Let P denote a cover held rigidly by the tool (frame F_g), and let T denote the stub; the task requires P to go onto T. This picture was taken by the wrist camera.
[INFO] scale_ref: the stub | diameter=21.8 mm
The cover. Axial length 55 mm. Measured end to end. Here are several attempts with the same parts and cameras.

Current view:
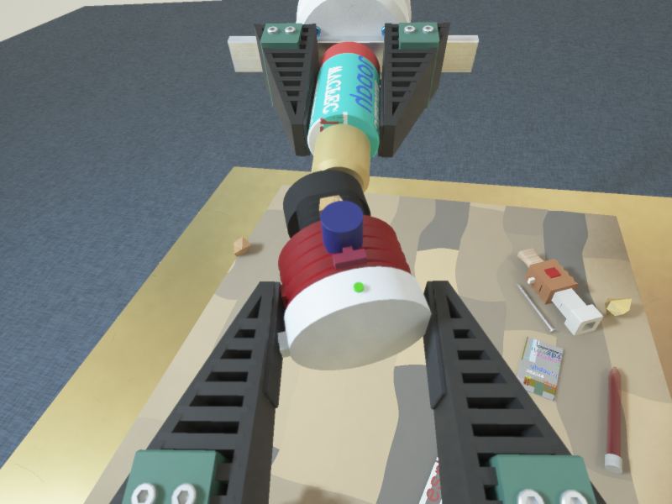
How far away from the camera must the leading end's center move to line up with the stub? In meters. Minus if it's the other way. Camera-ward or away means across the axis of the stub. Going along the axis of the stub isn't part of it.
-0.0007
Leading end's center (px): (323,201)
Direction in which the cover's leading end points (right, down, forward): [-0.22, -0.77, 0.60]

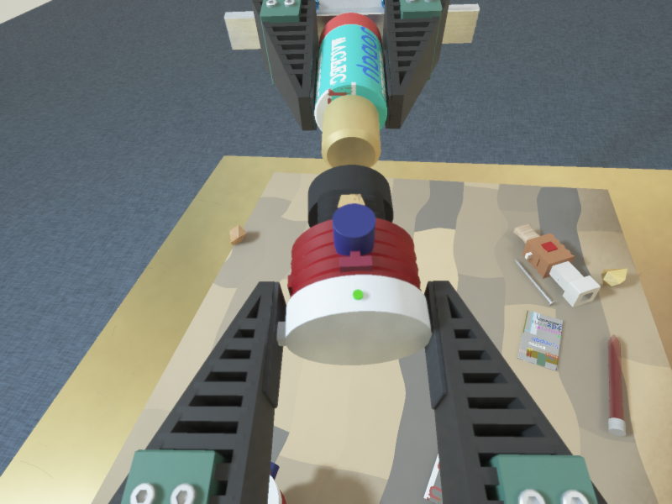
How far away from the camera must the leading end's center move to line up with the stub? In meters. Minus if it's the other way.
-0.0043
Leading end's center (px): (349,194)
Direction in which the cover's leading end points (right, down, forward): [-0.03, -0.83, 0.55]

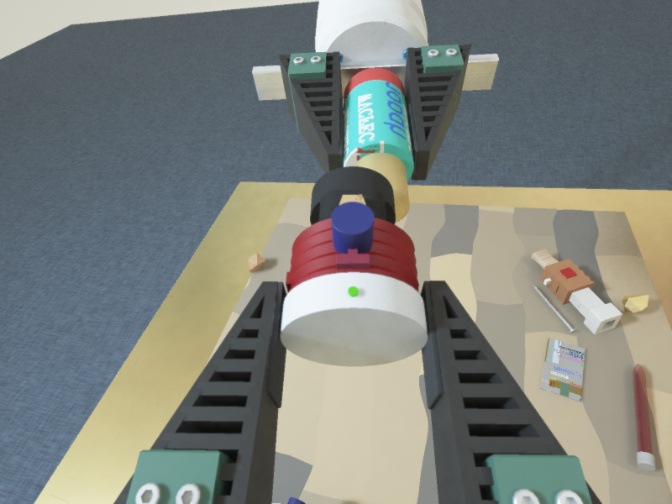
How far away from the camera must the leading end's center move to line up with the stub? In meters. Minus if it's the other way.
+0.0107
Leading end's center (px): (352,196)
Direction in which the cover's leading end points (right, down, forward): [0.02, -0.82, 0.58]

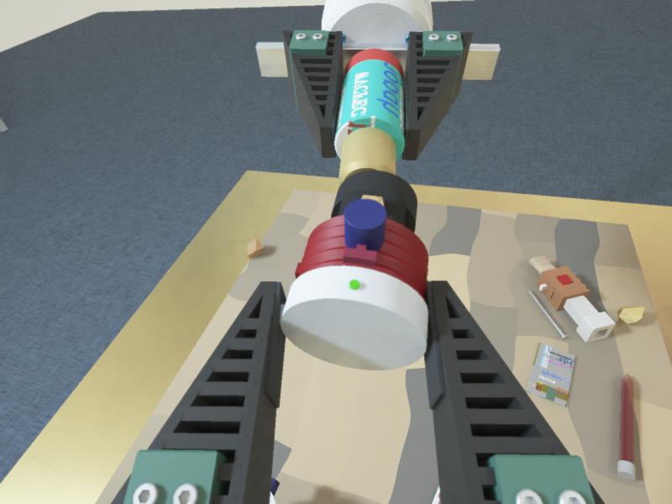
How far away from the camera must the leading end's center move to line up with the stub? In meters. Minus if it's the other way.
+0.0027
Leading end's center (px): (376,201)
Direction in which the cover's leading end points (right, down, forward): [0.19, -0.77, 0.61]

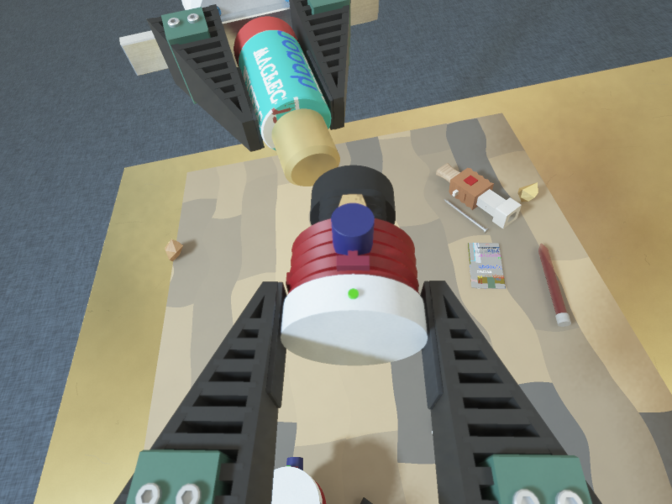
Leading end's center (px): (352,194)
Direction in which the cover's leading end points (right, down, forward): [0.02, -0.83, 0.56]

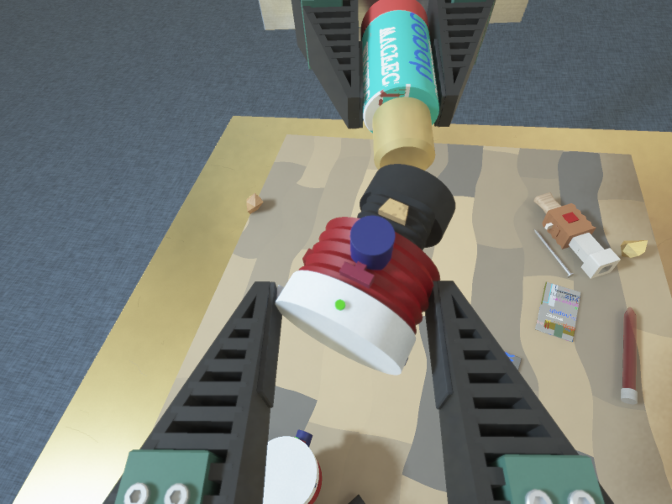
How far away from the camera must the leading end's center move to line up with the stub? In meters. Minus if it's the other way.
+0.0026
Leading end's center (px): (413,194)
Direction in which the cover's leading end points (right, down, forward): [0.47, -0.81, 0.35]

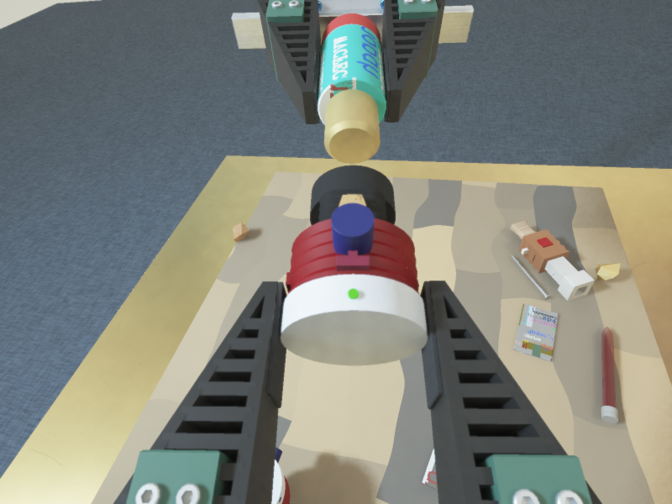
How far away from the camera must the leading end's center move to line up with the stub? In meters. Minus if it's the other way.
0.0000
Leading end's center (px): (352,194)
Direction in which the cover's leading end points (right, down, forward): [0.02, -0.83, 0.56]
